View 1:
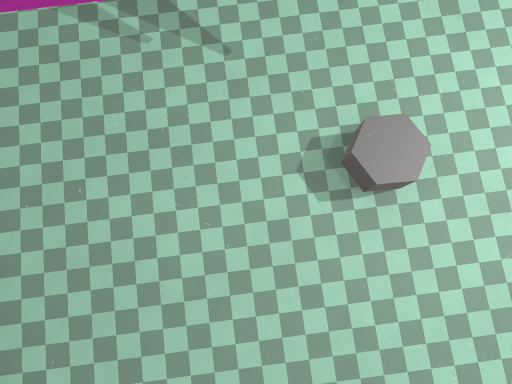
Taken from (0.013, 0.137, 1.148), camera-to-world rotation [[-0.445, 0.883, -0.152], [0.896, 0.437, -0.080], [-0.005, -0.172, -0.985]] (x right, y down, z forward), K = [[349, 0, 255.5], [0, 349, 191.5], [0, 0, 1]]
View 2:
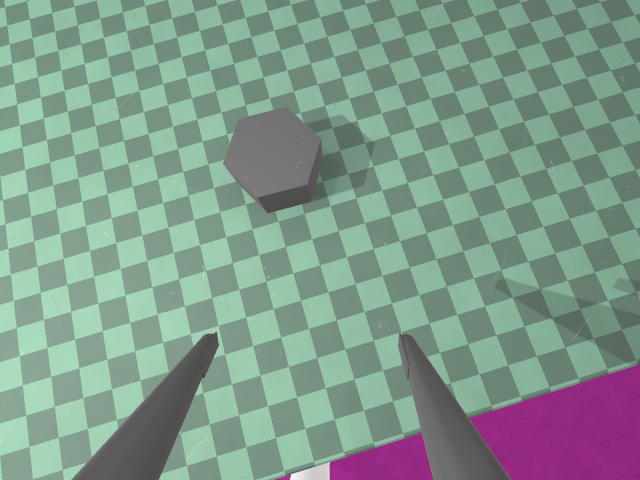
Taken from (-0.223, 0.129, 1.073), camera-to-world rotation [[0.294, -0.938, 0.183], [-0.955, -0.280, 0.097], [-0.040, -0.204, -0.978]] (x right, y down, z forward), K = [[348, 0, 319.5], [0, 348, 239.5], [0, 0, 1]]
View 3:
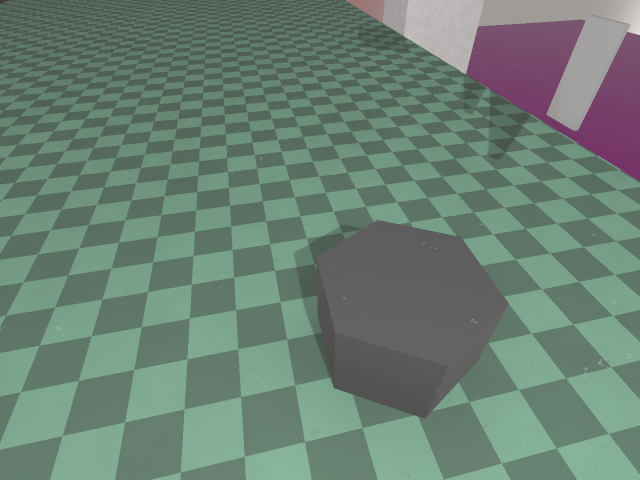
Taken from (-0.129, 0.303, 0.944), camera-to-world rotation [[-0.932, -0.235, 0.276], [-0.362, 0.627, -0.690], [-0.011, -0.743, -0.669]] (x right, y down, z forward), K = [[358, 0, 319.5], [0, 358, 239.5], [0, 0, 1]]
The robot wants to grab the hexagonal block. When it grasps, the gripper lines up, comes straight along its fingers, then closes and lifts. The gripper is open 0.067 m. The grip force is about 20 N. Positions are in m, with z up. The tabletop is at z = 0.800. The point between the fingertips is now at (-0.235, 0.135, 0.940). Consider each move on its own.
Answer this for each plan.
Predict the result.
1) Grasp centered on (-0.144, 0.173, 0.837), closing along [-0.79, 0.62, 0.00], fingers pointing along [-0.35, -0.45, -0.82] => It slips out as the fingers close.
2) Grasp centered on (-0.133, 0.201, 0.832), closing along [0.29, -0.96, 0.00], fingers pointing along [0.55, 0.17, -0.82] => A finger hits the hexagonal block on the way in.
